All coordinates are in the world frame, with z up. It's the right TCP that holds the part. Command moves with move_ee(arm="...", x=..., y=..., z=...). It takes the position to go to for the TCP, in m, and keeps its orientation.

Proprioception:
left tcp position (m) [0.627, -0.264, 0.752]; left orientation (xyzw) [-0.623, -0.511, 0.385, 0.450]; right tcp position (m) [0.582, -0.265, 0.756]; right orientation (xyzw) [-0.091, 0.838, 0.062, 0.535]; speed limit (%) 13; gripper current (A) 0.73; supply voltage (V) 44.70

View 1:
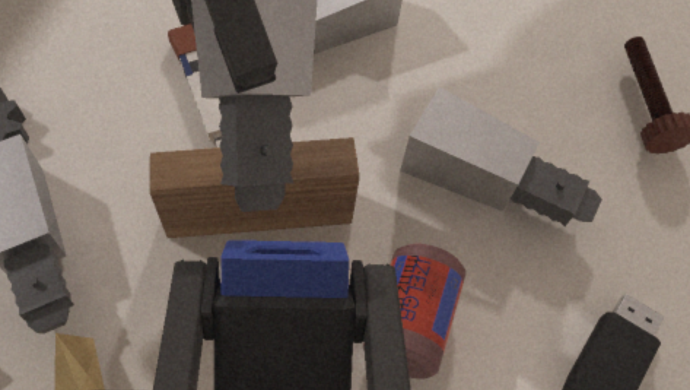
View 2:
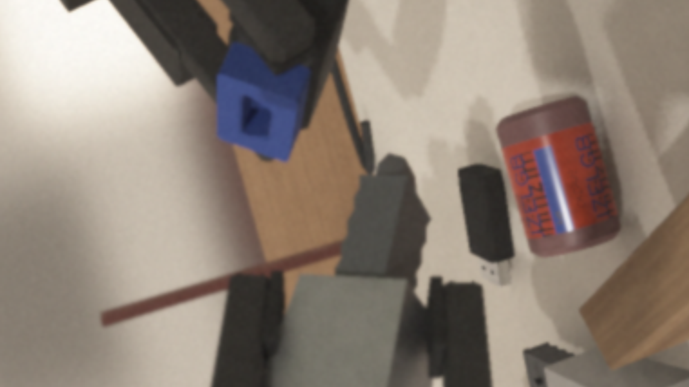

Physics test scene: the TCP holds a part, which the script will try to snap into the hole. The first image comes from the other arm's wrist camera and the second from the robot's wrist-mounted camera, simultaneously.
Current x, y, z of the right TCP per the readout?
[0.582, -0.265, 0.756]
